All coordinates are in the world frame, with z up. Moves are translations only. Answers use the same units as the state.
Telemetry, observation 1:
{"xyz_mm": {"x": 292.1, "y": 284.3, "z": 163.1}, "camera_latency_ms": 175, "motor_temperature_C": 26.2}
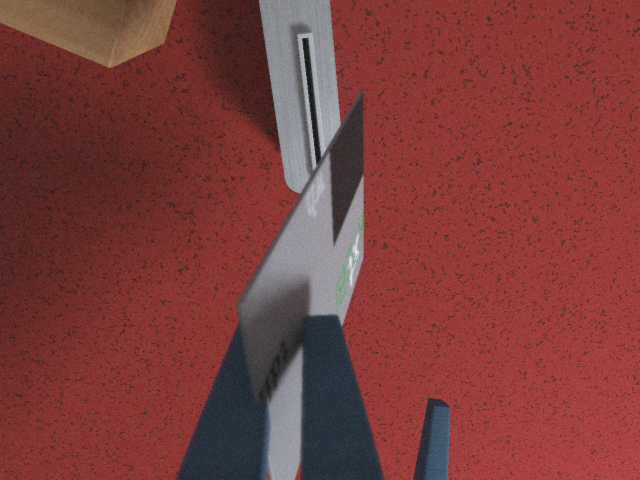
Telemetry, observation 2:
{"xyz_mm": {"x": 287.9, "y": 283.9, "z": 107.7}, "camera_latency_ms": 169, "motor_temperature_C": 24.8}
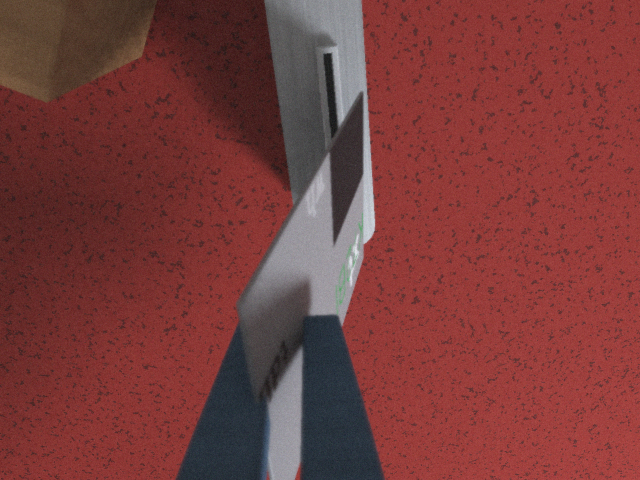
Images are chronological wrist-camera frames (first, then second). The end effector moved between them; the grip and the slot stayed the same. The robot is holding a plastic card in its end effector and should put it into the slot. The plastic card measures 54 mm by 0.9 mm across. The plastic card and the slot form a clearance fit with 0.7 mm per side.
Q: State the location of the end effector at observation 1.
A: {"x": 292.1, "y": 284.3, "z": 163.1}
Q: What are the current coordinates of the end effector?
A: {"x": 287.9, "y": 283.9, "z": 107.7}
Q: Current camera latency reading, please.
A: 169 ms
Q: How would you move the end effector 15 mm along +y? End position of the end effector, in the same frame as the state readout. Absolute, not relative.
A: {"x": 287.9, "y": 298.9, "z": 107.7}
